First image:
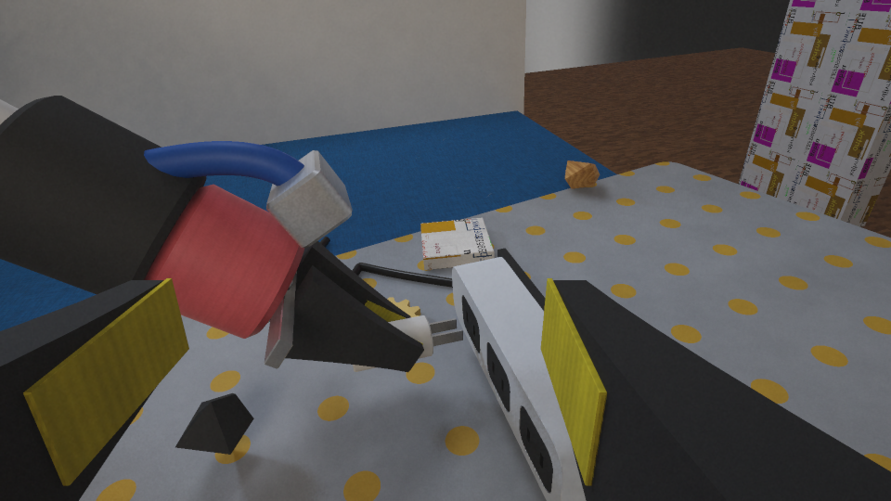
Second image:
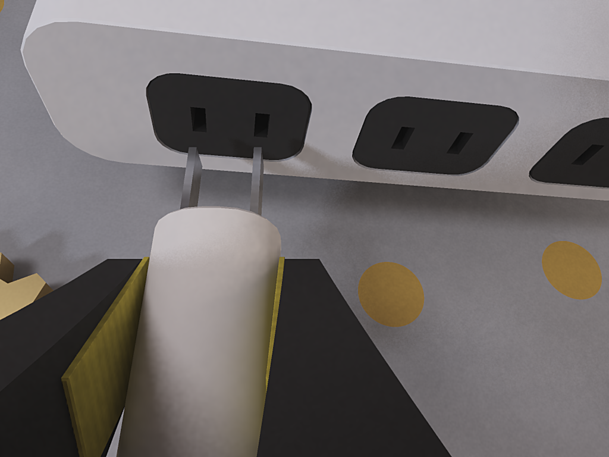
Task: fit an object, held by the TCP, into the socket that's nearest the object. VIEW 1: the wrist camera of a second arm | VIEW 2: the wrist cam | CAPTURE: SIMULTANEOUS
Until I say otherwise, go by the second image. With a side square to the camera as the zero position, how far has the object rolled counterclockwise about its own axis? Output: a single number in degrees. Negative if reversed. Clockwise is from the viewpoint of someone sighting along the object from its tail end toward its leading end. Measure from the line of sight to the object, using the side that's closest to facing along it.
11
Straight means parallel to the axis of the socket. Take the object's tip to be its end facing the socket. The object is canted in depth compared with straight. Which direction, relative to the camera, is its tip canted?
Away from the camera
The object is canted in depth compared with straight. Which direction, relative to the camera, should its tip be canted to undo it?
Toward the camera
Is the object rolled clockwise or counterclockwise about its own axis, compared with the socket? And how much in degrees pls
Counterclockwise, 8 degrees
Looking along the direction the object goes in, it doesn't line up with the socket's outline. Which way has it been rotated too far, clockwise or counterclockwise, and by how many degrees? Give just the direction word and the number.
counterclockwise 8
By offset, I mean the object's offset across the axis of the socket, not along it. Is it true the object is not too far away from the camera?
No
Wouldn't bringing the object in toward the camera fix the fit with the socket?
Yes
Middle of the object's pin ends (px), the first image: (459, 328)
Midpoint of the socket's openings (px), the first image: (470, 323)
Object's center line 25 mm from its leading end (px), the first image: (417, 337)
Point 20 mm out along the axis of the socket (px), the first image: (437, 331)
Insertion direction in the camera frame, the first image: [0.96, -0.19, 0.20]
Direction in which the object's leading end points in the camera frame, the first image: [0.96, -0.16, 0.22]
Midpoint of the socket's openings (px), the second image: (230, 122)
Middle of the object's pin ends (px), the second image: (227, 155)
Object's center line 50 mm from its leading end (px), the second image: (202, 419)
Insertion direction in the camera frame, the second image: [0.00, -0.89, 0.45]
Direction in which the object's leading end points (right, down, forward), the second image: [0.00, -0.87, 0.49]
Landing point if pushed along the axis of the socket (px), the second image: (229, 128)
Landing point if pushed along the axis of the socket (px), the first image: (470, 326)
